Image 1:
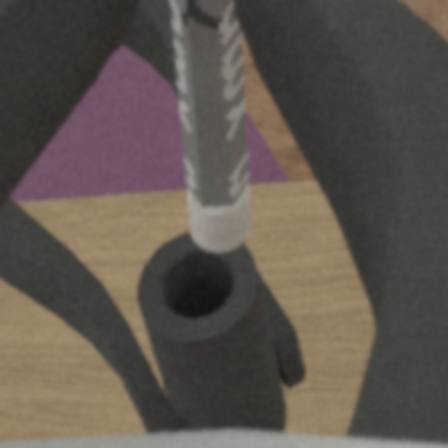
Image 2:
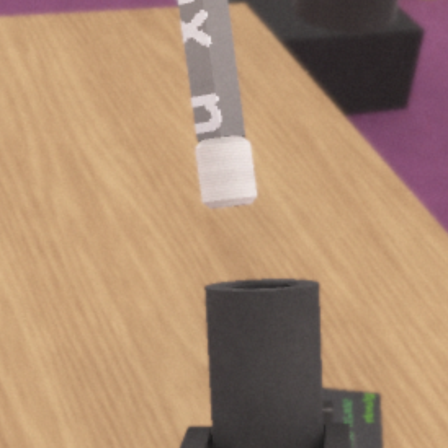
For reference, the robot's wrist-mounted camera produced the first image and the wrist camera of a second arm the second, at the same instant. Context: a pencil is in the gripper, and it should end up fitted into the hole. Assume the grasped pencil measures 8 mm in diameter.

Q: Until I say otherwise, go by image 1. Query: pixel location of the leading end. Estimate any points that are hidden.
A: (221, 229)
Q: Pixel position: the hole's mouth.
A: (197, 283)
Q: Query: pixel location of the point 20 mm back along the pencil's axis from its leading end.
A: (214, 131)
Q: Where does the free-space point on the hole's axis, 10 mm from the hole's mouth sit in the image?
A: (186, 240)
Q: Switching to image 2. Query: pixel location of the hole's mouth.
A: (262, 284)
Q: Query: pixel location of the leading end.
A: (230, 206)
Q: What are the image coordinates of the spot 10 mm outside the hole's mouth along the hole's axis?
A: (259, 216)
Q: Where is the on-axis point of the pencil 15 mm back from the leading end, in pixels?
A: (216, 102)
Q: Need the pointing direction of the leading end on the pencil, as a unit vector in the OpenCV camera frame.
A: [0.12, 0.98, 0.13]
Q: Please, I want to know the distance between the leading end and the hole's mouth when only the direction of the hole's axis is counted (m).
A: 0.0115
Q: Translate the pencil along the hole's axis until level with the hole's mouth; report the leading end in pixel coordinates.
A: (234, 283)
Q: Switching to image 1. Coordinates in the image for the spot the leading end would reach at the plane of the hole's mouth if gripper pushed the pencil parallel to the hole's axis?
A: (232, 279)
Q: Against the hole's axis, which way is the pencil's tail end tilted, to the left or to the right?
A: right
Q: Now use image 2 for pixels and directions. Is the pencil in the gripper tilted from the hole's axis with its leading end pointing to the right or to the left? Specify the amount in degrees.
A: 5.1° right
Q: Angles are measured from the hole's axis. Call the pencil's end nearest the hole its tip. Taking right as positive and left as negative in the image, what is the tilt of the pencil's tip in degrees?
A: 5.1°
